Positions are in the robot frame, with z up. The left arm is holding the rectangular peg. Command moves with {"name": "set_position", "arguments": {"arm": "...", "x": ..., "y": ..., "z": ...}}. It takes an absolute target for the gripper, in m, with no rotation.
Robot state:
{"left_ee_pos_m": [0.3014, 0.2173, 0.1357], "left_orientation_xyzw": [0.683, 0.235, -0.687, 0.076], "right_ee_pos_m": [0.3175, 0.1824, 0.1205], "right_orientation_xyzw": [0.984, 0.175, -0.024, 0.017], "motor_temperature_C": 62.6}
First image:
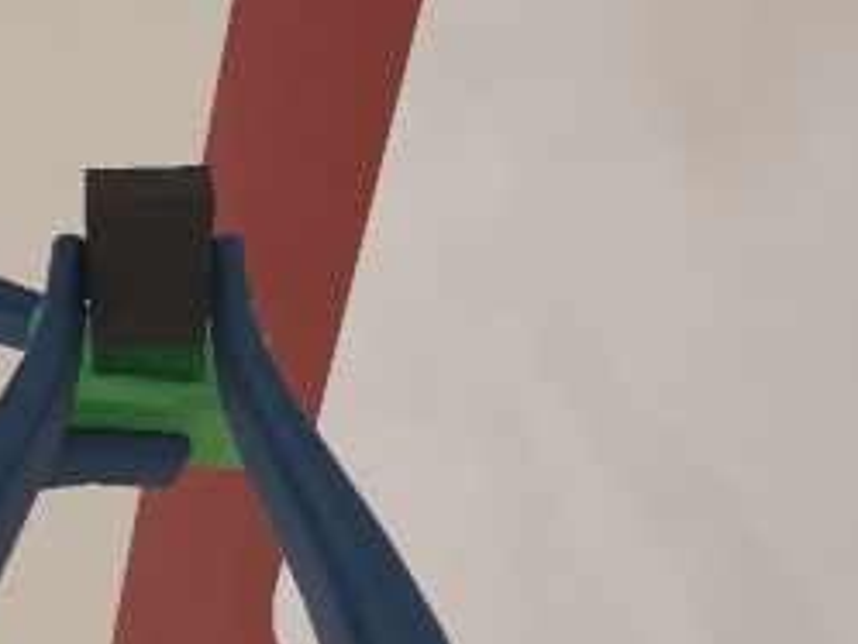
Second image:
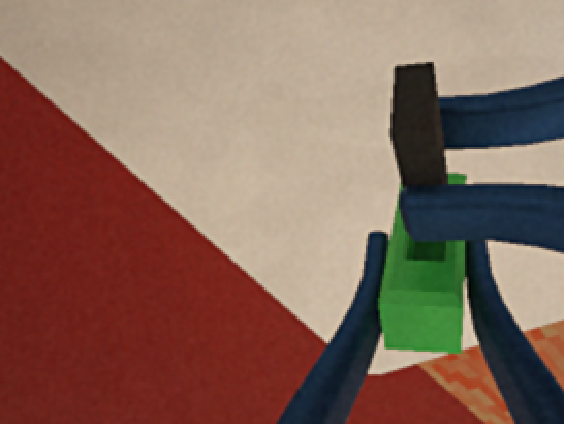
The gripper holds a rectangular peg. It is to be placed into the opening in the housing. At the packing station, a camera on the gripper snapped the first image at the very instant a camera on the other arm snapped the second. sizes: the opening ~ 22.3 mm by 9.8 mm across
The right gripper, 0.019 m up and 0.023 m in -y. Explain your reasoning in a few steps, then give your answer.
Now at [0.3175, 0.1824, 0.1205]
Move by [0.0000, -0.0230, 0.0190]
x: 0.3175 + 0.0000 = 0.3175
y: 0.1824 - 0.0230 = 0.1594
z: 0.1205 + 0.0190 = 0.1395
Final answer: {"name": "set_position", "arguments": {"arm": "right", "x": 0.3175, "y": 0.1594, "z": 0.1395}}
